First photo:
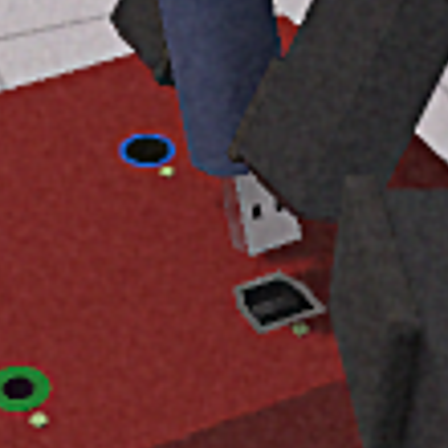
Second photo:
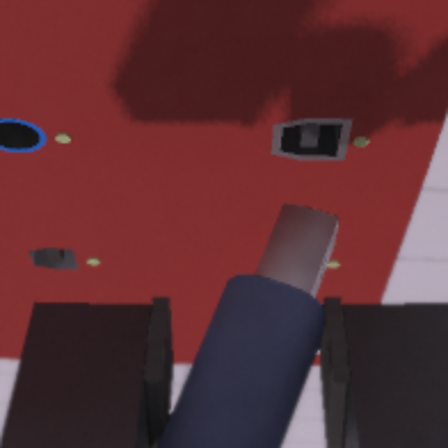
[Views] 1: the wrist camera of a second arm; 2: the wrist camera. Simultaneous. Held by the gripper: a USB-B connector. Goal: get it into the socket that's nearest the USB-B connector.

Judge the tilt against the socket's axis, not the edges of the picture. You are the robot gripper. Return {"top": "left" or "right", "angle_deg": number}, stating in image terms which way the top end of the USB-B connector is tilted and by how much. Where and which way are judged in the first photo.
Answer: {"top": "left", "angle_deg": 11}
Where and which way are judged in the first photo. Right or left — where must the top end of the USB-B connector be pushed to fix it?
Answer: It must be pushed to the right.
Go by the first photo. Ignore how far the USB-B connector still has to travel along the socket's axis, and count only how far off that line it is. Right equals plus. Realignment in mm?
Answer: 2 mm
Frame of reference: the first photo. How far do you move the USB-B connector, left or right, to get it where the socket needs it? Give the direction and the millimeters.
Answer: 2 mm right
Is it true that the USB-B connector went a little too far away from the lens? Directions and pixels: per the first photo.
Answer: No
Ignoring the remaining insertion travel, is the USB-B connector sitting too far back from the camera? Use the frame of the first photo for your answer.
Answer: No.
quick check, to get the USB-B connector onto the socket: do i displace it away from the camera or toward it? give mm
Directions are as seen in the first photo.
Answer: away from the camera, 1 mm
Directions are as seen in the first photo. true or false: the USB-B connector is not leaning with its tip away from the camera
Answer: true
